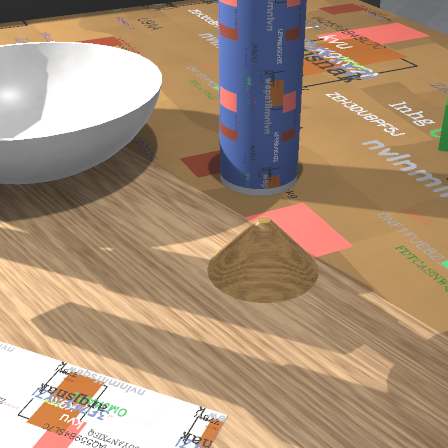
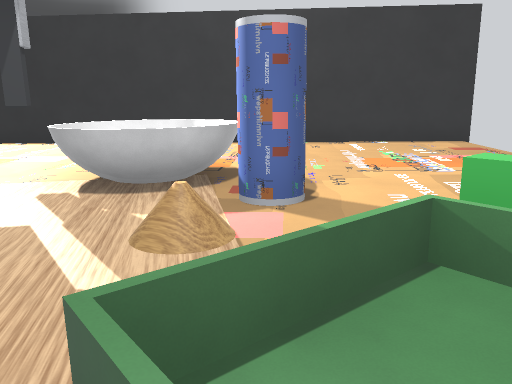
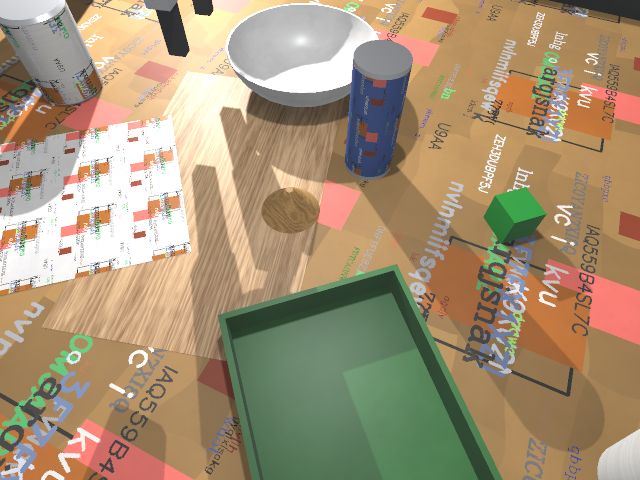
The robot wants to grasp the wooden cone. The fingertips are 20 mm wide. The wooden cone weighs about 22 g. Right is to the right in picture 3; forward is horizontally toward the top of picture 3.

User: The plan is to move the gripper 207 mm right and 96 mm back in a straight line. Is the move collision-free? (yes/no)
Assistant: no
